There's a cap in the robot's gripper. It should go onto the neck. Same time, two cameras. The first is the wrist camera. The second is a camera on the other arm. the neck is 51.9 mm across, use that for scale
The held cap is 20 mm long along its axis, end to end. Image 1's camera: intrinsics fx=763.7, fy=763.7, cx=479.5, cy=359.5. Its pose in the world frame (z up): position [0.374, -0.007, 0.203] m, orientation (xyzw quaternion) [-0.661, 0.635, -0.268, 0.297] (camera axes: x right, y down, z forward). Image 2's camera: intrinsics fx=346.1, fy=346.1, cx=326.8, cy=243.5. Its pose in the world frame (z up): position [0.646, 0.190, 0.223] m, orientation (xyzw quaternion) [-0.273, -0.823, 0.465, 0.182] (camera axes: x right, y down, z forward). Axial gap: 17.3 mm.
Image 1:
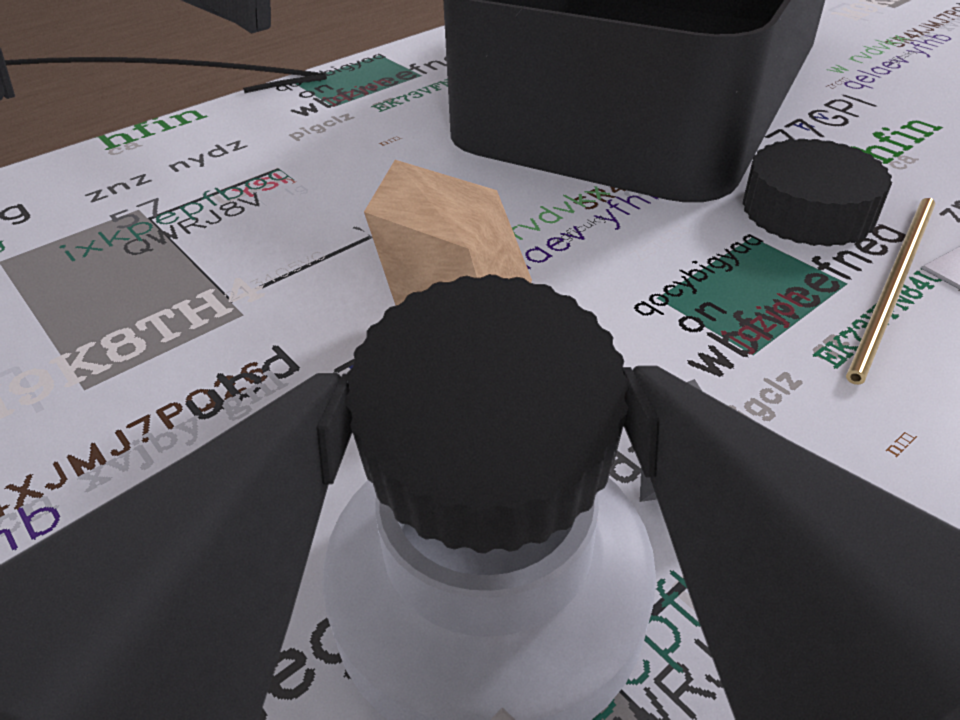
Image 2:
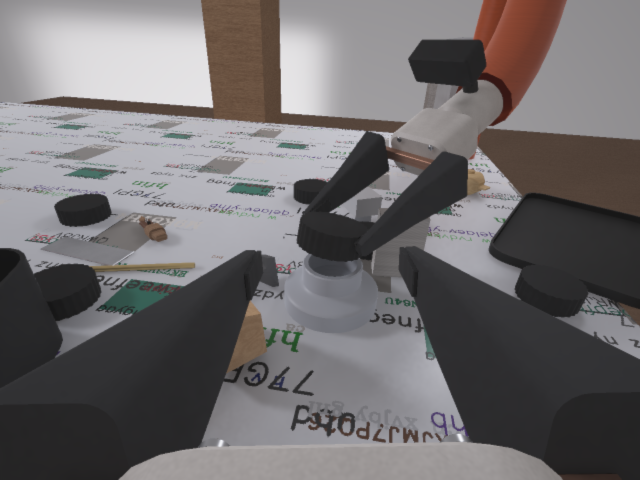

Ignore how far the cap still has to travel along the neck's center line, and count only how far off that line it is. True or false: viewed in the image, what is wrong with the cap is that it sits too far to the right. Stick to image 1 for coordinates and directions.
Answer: True
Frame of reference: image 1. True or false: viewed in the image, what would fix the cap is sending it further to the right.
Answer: False
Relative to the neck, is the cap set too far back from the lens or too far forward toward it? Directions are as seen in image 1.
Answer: Too far back from the lens, 4 mm.
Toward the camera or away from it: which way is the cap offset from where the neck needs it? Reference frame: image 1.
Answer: Away
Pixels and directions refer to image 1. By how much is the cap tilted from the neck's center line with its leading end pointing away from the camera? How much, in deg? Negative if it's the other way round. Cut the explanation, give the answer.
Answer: 11
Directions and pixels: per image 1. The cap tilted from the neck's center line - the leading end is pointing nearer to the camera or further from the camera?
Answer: Further
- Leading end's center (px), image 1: [487, 430]
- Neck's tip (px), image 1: [486, 494]
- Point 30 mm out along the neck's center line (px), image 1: [483, 404]
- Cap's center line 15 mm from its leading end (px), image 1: [486, 393]
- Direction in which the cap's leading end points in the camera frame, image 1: [0.02, 0.58, 0.81]
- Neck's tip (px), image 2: [332, 262]
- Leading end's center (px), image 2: [329, 246]
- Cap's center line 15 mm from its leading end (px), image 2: [333, 229]
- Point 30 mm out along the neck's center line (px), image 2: [334, 231]
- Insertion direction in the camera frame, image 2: [-0.05, 0.86, 0.50]
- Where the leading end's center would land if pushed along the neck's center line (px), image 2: [328, 263]
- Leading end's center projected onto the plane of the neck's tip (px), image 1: [489, 480]
